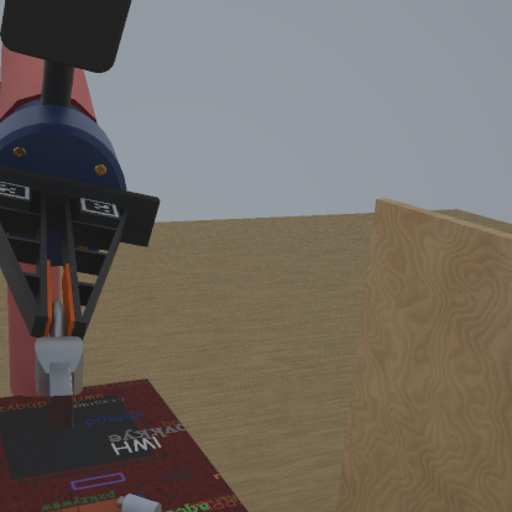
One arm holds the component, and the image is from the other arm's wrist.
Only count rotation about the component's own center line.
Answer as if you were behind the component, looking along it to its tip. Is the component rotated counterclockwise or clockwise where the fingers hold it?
Clockwise

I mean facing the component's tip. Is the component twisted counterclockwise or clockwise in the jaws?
Counterclockwise
